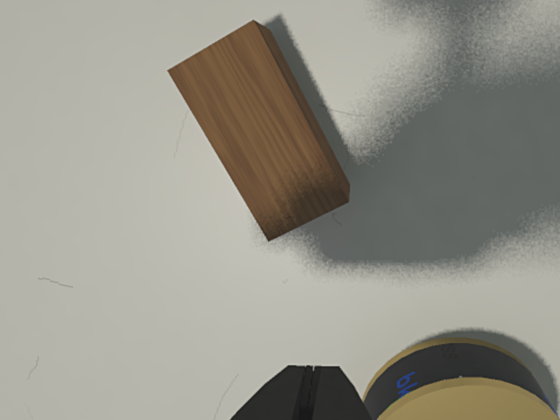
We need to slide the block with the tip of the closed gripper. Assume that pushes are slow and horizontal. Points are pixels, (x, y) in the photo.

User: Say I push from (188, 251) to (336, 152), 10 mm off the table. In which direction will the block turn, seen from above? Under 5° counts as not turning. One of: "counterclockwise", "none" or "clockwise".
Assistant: counterclockwise
